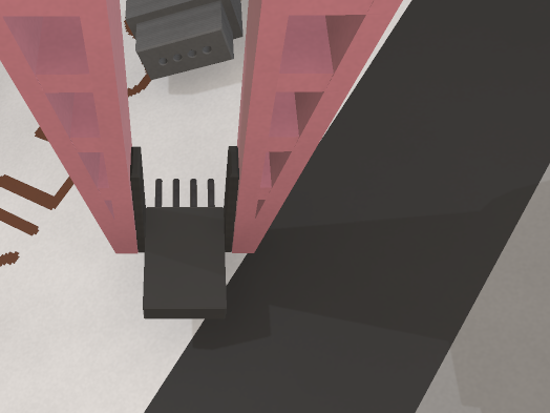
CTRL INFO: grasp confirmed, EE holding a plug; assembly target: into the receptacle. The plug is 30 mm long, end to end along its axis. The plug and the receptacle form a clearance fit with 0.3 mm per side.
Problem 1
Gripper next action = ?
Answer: Twist the plug 19° counterclockwise, as seen from its rear end. Then slide it straight in.

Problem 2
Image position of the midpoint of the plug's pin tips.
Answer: (184, 180)

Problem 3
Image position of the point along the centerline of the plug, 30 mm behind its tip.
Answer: (184, 311)

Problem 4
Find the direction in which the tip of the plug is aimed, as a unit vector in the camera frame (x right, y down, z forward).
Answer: [0.00, -0.86, 0.52]

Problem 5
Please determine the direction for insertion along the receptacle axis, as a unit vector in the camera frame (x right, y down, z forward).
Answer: [0.00, -0.86, 0.51]

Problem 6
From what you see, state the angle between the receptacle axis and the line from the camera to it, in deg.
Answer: 43°

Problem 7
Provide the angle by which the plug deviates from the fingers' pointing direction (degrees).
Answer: 89°

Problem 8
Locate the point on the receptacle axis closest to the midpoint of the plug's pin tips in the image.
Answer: (185, 180)

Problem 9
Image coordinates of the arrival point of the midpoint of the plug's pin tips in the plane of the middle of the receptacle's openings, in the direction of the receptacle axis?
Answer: (184, 56)

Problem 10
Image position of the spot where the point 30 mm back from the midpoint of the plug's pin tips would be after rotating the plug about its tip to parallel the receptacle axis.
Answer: (185, 312)
